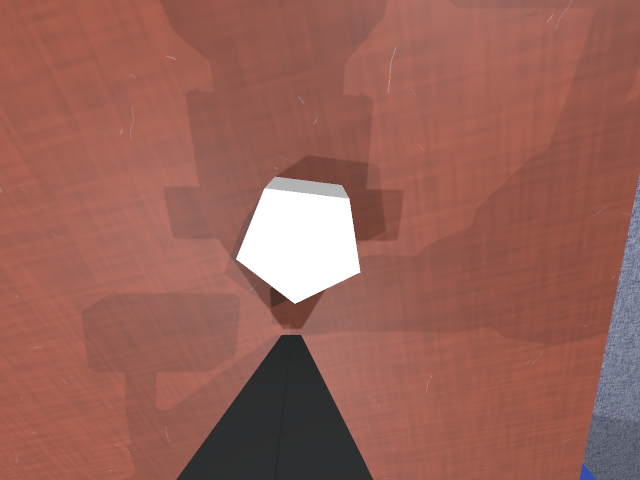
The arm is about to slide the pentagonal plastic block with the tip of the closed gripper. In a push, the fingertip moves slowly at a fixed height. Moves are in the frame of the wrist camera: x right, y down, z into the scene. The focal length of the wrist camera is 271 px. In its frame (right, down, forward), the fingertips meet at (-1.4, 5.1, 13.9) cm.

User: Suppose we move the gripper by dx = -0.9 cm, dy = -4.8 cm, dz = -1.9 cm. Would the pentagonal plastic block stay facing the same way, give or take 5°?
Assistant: No.
